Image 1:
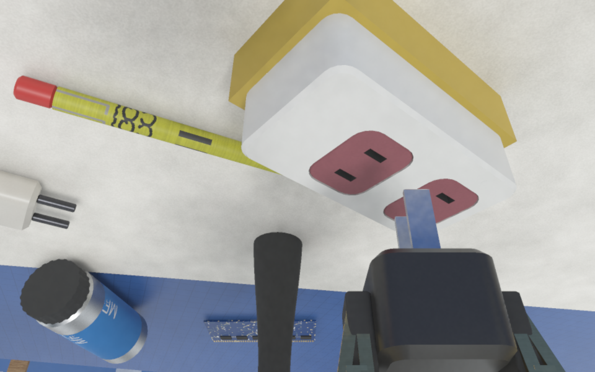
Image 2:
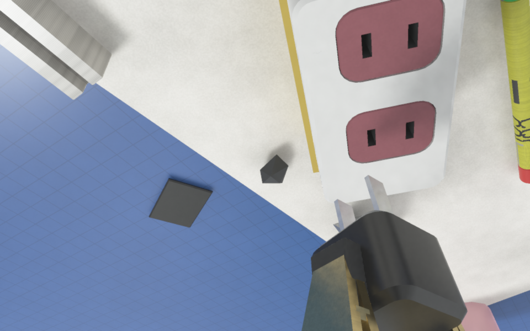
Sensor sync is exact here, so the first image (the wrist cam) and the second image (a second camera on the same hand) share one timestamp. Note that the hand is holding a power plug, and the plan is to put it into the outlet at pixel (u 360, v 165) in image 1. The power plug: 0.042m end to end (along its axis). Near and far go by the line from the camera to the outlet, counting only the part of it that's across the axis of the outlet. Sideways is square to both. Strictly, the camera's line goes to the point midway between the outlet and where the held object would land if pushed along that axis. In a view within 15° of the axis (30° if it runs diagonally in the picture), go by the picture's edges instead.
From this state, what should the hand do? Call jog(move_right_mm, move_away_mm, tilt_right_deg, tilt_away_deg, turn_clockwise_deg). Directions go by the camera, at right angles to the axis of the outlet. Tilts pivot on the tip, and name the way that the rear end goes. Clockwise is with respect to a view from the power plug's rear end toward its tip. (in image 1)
jog(-12.6, 9.4, 0, 0, 40)
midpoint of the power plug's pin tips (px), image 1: (410, 204)
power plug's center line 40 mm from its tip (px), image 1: (437, 364)
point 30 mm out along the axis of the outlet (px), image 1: (368, 253)
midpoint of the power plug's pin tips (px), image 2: (357, 191)
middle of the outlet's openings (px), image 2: (390, 134)
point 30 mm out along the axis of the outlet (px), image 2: (419, 203)
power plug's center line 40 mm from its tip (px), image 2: (394, 321)
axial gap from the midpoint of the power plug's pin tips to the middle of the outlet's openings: 21.9 mm
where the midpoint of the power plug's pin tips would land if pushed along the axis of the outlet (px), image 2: (343, 143)
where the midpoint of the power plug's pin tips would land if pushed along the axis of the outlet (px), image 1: (400, 140)

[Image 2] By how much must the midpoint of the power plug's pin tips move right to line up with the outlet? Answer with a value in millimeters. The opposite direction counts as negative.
15.4

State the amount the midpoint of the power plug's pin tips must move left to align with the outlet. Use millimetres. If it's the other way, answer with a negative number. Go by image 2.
-15.4
